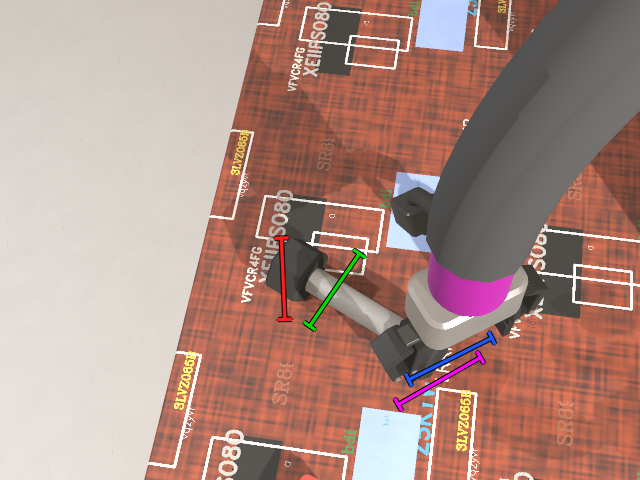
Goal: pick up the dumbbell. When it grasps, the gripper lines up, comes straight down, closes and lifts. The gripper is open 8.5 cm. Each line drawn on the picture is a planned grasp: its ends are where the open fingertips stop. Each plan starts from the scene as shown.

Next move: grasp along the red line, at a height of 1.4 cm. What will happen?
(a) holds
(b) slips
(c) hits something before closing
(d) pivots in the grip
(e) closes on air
b

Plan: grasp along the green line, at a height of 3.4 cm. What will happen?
It slips out of the fingers as they lift.
